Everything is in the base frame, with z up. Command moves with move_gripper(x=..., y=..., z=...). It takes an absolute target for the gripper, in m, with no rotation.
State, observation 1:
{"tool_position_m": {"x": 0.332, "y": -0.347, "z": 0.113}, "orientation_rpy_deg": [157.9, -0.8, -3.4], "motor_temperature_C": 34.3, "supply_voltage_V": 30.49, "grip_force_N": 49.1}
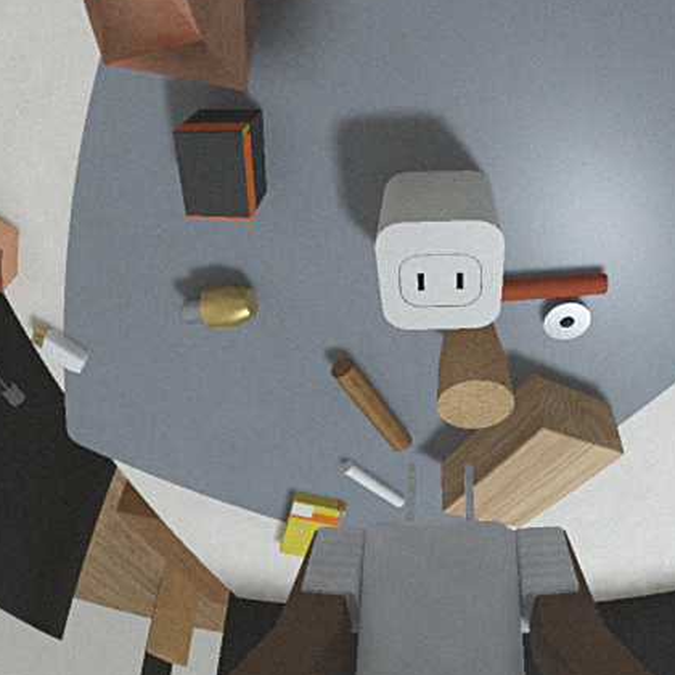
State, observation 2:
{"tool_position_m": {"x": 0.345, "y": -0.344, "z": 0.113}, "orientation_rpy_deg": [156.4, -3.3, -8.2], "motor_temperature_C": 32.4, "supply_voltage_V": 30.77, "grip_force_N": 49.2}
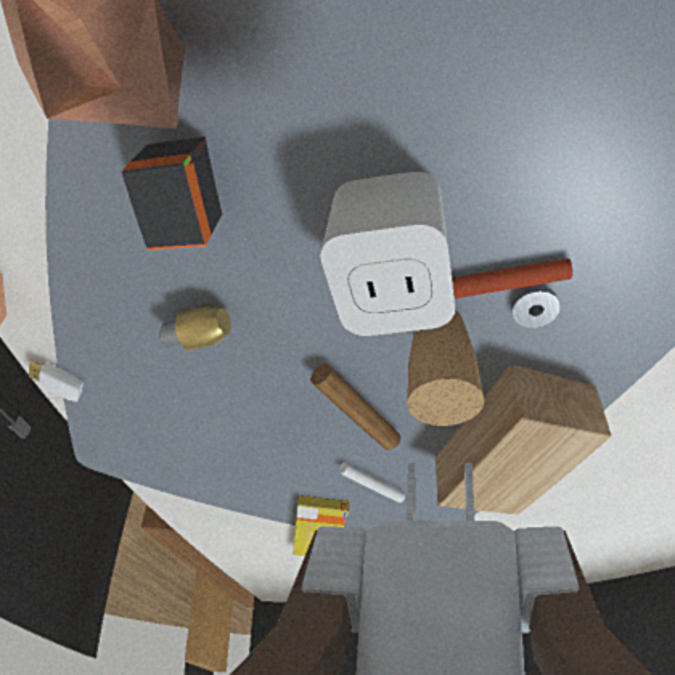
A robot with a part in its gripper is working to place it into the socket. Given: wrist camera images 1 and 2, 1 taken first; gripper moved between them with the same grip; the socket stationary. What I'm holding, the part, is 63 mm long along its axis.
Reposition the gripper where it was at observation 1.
move_gripper(x=0.332, y=-0.347, z=0.113)
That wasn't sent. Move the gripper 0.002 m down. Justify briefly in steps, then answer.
Now at {"x": 0.345, "y": -0.344, "z": 0.113}
Move by {"x": 0.000, "y": 0.000, "z": -0.002}
x: 0.345 + 0.000 = 0.345
y: -0.344 + 0.000 = -0.344
z: 0.113 - 0.002 = 0.111
Answer: move_gripper(x=0.345, y=-0.344, z=0.111)
